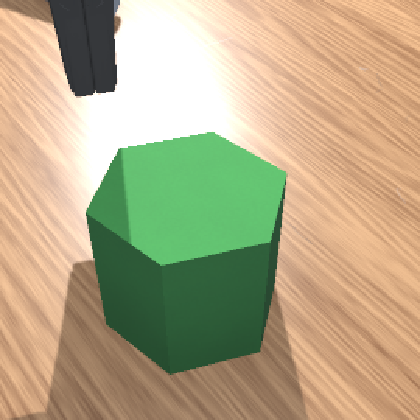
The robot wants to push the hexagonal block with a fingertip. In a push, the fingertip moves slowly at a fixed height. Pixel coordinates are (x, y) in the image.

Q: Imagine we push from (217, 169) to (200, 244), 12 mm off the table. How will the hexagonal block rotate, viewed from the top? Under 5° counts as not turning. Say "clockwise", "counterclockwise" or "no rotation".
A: no rotation
